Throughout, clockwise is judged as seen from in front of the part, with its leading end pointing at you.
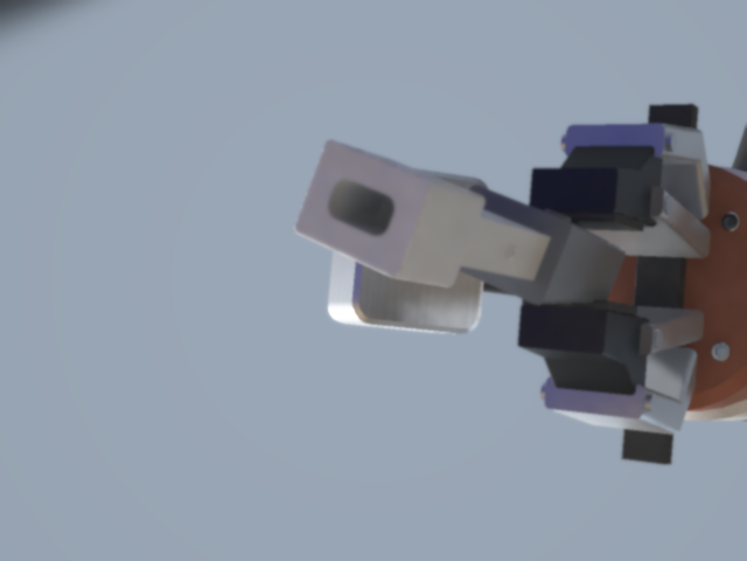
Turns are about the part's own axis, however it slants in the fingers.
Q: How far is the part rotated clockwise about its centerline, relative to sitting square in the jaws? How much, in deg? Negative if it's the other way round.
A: +19
